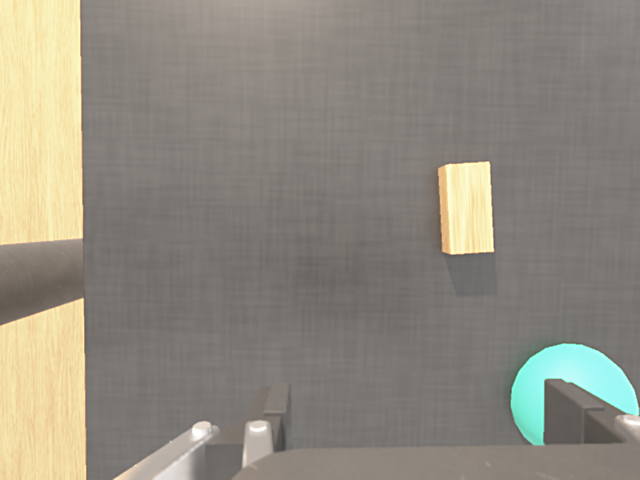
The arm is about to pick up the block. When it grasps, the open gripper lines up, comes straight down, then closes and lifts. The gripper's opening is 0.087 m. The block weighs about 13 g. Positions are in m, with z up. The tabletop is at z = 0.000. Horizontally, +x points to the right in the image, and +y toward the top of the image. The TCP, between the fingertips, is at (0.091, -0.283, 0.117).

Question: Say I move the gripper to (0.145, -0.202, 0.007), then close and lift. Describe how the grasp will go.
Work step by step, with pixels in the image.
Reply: Open fingertips: (393, 197) and (539, 194)
Their height above the table: 0.007 m
Way in: clear.
The fingers overlap it by 0.010 m from their tips.
Width at the pads: 0.023 m
Once gripped, the pads press on it head-on.
Weight: about 13 g
Center of mass: (465, 208), 0.008 m horizontally from the middle of where it's gripped
The pads can hold that.
Answer: It's held firmly, and lifts cleanly.
